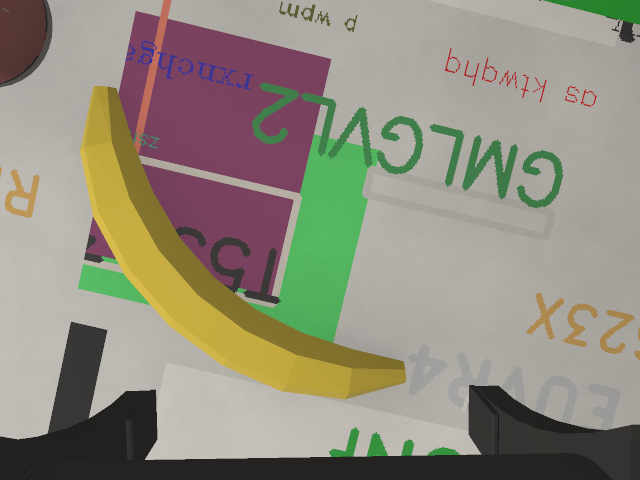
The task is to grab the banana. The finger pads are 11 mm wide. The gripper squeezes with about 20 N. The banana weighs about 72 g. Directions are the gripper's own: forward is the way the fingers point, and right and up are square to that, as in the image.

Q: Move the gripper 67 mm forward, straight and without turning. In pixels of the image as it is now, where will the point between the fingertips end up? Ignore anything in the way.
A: (312, 335)

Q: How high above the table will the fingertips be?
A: 70 mm

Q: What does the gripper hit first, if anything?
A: Nothing

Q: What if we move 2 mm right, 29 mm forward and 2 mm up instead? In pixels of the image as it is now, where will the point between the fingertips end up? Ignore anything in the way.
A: (319, 363)

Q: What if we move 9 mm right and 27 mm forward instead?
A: (346, 372)

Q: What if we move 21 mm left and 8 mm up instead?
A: (210, 378)

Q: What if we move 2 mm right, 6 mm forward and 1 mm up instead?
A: (322, 398)

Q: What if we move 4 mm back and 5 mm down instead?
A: (313, 443)

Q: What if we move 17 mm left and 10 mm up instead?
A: (230, 364)

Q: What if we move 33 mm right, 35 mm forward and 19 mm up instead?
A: (435, 294)
